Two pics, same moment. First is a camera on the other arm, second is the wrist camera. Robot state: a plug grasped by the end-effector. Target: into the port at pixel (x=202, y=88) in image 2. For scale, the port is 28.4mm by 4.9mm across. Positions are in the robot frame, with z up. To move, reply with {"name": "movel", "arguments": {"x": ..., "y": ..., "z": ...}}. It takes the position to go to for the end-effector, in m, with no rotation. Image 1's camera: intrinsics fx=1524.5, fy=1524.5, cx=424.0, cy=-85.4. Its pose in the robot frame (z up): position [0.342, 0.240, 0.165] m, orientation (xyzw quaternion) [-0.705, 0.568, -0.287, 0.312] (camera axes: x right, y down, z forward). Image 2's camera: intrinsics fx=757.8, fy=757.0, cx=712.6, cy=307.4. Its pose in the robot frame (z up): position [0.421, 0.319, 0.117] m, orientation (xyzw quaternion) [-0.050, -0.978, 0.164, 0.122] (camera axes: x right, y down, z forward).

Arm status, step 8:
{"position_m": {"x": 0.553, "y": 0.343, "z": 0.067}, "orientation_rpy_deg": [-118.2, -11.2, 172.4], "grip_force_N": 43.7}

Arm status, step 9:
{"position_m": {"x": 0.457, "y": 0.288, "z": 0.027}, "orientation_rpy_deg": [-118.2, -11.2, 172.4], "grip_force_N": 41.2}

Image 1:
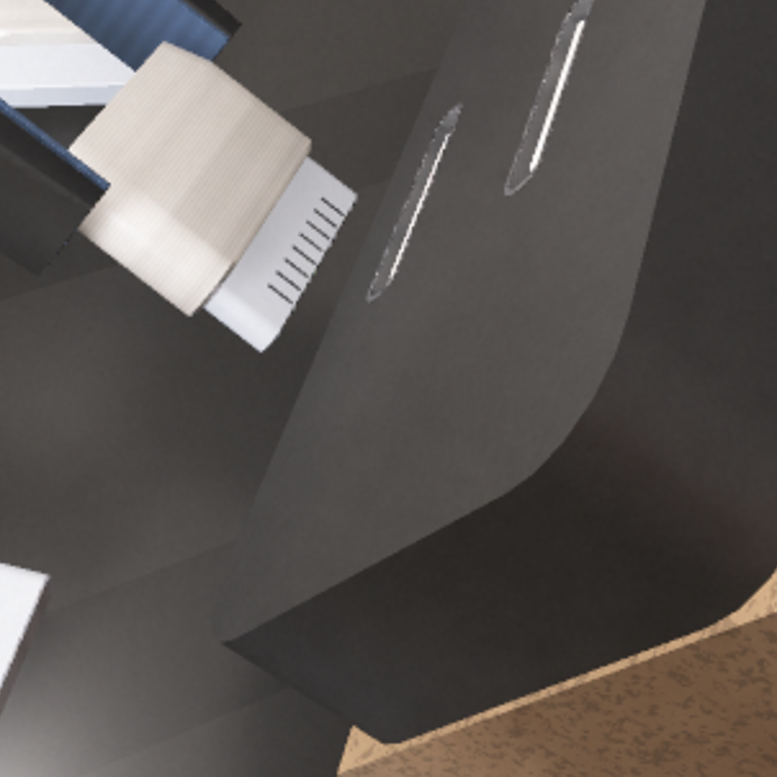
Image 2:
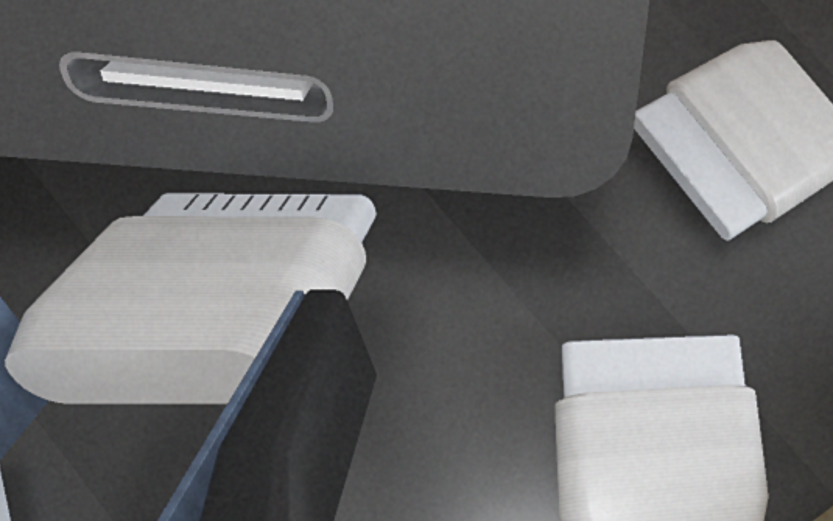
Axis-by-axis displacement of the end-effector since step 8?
{"x": -0.096, "y": -0.055, "z": -0.040}
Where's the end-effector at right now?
{"x": 0.457, "y": 0.288, "z": 0.027}
